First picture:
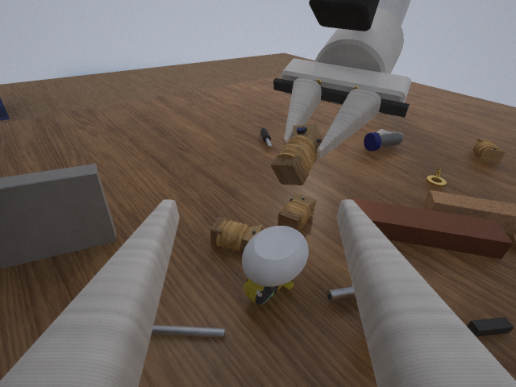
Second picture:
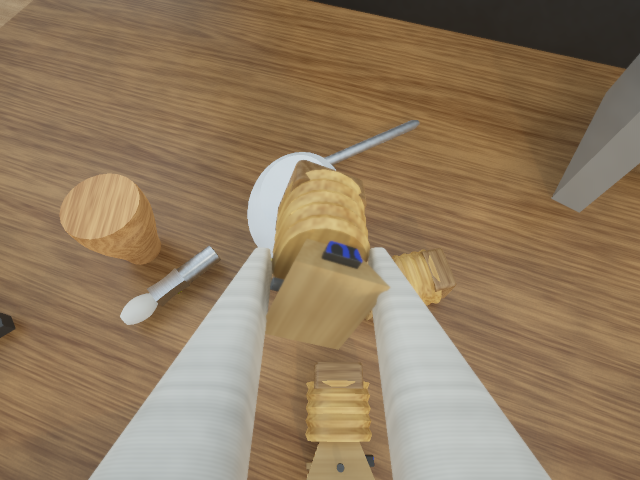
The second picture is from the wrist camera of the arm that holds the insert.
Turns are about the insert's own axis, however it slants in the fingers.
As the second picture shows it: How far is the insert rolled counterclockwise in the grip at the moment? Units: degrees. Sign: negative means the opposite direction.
-22
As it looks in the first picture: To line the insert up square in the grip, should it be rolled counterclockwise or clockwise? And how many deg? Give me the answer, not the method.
Clockwise, 22°
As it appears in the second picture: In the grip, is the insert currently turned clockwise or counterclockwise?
Clockwise
